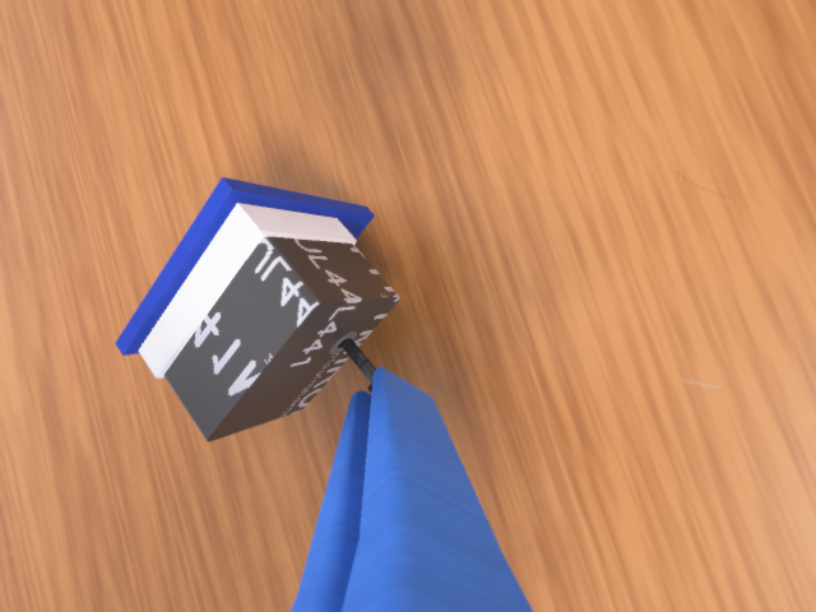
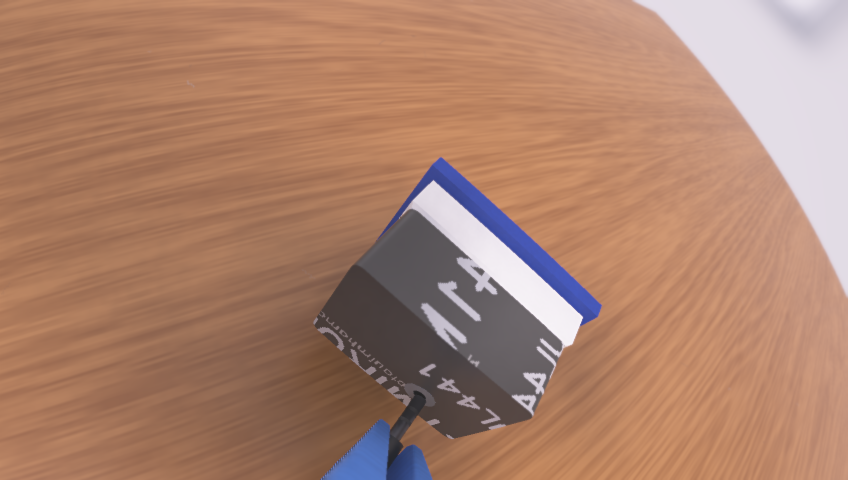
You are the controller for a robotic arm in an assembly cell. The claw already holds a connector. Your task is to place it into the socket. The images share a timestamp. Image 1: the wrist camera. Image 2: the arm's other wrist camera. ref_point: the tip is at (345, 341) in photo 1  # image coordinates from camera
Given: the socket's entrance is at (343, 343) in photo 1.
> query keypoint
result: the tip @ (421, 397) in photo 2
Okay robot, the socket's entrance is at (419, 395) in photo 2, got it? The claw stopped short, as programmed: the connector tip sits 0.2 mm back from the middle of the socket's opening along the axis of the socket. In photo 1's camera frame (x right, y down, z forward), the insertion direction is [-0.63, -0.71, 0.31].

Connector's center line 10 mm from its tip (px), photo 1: (368, 369)
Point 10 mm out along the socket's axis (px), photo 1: (366, 371)
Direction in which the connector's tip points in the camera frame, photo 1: [-0.63, -0.72, 0.31]
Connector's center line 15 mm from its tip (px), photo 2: (389, 443)
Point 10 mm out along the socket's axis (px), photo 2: (398, 425)
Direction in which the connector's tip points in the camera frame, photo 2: [0.50, -0.57, 0.65]
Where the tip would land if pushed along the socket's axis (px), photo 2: (421, 397)
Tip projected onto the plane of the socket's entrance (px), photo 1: (345, 341)
